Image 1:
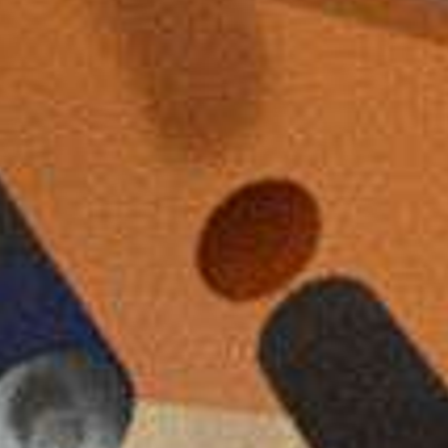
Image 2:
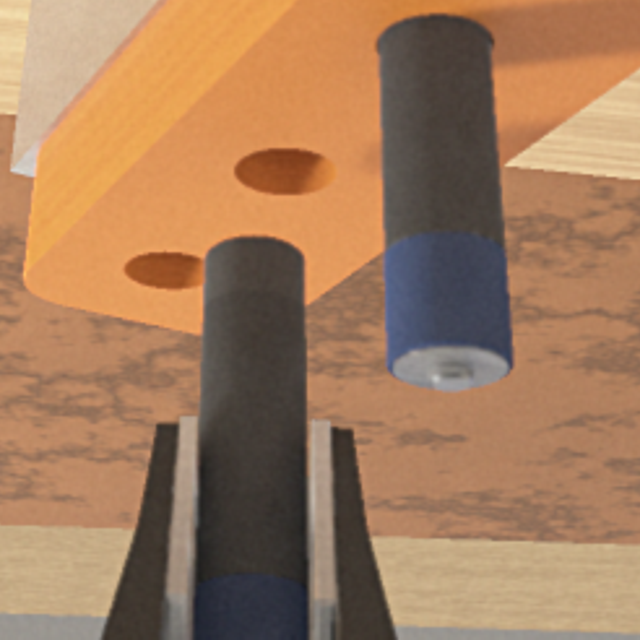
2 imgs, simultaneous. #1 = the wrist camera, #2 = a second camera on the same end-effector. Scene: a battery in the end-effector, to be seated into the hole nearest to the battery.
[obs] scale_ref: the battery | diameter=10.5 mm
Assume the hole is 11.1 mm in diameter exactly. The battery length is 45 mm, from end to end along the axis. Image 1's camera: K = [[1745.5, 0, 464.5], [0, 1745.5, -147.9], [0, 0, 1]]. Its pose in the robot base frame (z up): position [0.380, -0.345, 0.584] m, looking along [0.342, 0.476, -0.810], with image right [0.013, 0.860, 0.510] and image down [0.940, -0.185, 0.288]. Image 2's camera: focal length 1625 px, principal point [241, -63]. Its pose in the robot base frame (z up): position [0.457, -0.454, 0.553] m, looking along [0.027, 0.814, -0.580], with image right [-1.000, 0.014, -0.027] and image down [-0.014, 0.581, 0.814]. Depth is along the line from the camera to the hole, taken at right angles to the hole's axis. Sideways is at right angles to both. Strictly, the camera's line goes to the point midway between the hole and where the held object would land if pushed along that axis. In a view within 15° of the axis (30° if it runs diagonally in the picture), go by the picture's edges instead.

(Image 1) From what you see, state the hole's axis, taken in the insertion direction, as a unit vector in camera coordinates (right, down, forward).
[-0.51, -0.29, 0.81]

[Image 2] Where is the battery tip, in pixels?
[254, 257]

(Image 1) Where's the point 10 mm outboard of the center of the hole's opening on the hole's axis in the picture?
[314, 302]

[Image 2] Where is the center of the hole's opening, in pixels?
[285, 172]

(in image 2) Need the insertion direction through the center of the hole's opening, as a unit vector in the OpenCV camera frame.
[0.03, -0.81, 0.58]

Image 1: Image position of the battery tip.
[319, 334]

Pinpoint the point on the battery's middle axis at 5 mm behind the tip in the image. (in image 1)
[344, 369]

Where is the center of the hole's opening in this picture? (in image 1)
[259, 240]

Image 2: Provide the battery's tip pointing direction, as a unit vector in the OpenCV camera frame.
[0.01, -0.76, 0.65]

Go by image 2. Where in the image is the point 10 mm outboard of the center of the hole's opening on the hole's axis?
[284, 259]

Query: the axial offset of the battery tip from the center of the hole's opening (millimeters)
10 mm

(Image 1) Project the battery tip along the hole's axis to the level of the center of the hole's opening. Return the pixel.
[265, 272]

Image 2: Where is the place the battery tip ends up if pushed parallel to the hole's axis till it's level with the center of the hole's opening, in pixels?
[256, 173]

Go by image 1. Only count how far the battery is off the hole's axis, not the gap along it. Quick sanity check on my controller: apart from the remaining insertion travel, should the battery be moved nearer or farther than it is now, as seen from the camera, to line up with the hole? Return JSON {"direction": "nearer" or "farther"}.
{"direction": "nearer"}

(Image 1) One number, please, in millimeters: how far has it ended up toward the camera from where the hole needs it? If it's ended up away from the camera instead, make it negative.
-3 mm

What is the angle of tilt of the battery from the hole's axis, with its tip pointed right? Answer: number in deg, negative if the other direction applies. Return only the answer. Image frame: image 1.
4

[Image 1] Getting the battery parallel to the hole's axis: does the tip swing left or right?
Left

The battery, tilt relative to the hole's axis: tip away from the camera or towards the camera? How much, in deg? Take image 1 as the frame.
Away, 3°

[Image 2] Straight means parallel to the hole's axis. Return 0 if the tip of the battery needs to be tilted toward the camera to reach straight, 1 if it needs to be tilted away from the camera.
0

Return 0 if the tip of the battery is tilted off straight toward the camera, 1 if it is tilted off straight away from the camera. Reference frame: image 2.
1

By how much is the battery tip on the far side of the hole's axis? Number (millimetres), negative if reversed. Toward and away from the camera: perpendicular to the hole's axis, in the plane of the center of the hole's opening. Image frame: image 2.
0

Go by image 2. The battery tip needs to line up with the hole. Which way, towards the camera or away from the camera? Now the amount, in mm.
0 mm
